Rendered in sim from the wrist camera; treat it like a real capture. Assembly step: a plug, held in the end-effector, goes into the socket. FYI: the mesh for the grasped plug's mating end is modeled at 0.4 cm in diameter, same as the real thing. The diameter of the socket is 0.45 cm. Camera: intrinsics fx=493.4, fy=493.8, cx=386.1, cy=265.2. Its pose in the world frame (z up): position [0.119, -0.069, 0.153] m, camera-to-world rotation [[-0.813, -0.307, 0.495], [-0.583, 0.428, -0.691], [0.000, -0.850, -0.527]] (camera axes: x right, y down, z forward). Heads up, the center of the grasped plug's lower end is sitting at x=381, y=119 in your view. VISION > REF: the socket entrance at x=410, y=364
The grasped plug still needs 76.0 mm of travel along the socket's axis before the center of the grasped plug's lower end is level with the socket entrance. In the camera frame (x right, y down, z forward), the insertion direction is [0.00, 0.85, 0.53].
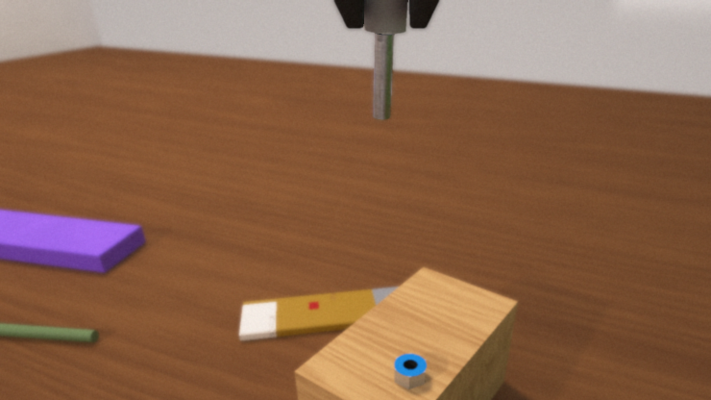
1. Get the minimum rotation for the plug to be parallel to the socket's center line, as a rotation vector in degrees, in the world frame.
[1, 4, 0]
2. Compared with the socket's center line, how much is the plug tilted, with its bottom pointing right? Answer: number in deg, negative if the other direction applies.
-3
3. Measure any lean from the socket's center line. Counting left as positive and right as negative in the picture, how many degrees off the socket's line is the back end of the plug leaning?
-3°
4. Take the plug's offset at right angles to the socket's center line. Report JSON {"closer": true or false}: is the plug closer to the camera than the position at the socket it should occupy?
{"closer": true}
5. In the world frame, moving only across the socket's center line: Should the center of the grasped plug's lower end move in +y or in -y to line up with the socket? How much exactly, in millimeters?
-y, 7.9 mm
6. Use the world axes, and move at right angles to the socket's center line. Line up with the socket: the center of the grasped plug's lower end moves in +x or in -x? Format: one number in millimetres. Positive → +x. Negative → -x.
-4.7
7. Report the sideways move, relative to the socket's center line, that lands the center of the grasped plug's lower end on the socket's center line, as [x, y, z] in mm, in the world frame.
[-4.7, -7.9, 0.0]
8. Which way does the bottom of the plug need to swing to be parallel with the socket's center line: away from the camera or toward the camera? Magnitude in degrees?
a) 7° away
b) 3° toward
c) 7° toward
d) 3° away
b
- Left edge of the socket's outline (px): x=403, y=364
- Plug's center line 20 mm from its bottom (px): x=385, y=18
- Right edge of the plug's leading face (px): x=387, y=119
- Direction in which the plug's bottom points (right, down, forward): [-0.04, 0.82, 0.58]
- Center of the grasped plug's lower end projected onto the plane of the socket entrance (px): x=382, y=373
